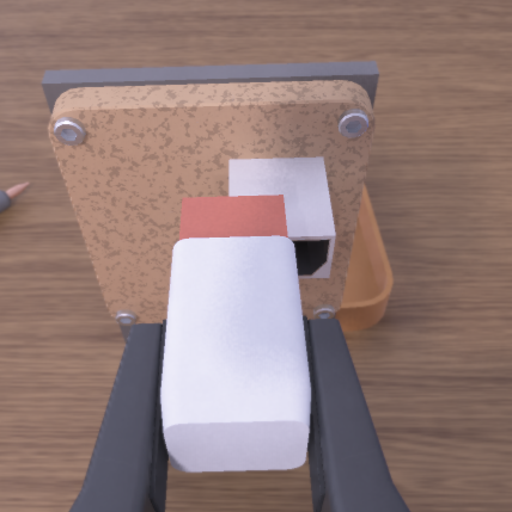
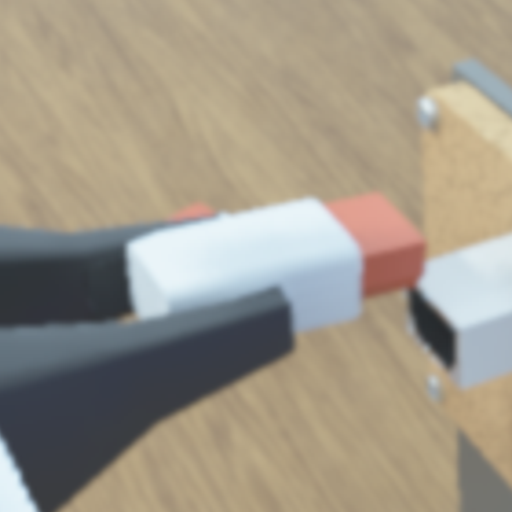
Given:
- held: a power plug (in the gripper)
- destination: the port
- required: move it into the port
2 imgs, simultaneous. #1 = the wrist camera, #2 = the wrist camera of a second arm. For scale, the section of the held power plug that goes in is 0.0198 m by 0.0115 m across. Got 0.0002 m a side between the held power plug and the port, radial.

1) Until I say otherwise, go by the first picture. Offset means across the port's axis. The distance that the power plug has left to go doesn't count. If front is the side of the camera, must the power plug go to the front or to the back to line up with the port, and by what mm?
To the back, 14.4 mm.

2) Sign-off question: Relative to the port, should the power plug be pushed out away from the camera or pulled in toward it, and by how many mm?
Out away from the camera, 14.4 mm

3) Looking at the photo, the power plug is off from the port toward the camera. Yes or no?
Yes

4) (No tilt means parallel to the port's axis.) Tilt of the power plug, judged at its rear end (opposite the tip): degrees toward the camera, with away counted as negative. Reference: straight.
4°

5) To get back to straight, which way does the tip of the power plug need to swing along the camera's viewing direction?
Toward the camera

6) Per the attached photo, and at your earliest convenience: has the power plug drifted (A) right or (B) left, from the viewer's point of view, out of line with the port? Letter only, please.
B

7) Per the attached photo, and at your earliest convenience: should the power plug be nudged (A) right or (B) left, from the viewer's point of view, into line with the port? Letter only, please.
A
